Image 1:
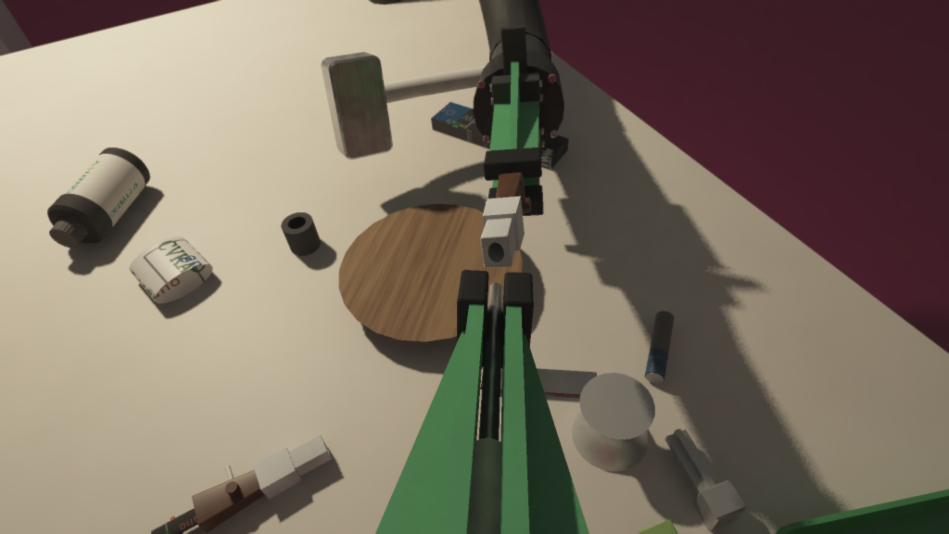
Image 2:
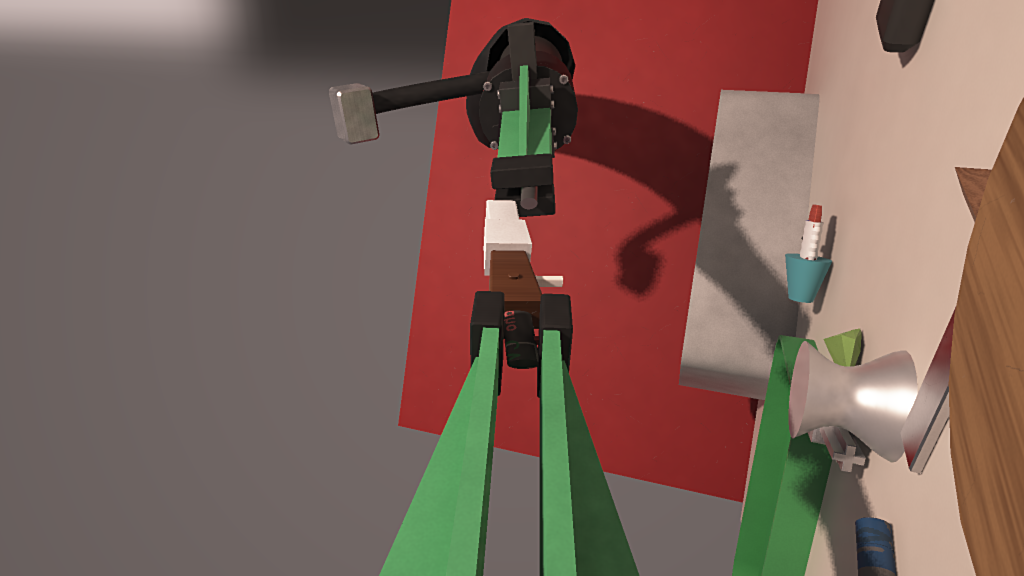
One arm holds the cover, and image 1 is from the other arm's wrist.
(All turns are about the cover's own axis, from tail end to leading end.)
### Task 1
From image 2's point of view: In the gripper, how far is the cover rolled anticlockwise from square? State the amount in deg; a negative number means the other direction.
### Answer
-2.8
